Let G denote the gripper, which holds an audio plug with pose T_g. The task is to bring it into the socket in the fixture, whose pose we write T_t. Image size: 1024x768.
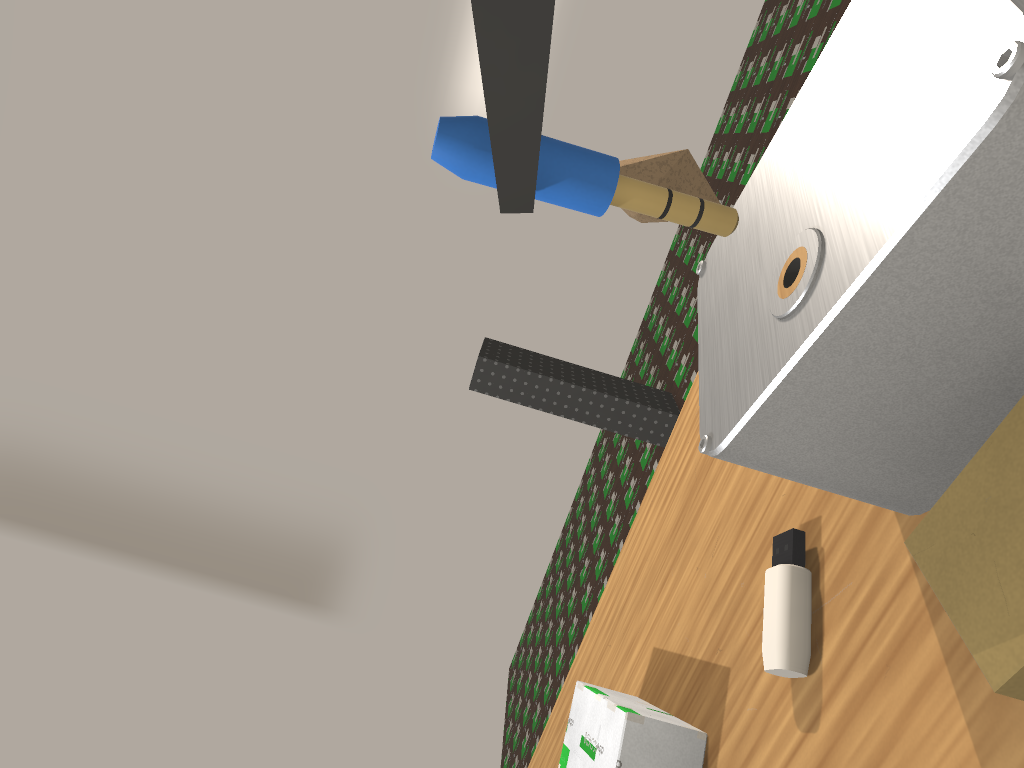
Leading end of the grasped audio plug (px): (732, 223)
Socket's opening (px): (791, 272)
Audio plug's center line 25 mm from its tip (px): (629, 193)
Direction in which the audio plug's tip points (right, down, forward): [0.95, 0.20, 0.22]
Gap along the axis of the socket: 16 mm
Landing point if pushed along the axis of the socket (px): (799, 244)
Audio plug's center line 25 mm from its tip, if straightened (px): (624, 189)
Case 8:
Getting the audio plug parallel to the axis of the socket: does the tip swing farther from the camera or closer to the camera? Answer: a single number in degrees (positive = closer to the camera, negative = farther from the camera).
+11
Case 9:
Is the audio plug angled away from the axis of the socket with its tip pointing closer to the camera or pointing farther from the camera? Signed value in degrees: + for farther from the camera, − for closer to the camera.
+11
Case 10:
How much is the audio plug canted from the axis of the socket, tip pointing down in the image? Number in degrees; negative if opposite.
-1
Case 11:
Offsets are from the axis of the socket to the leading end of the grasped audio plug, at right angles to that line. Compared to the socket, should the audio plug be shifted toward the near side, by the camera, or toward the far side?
Toward the near side, 3 mm.
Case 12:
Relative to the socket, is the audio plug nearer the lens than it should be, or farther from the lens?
Farther
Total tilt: 11 deg
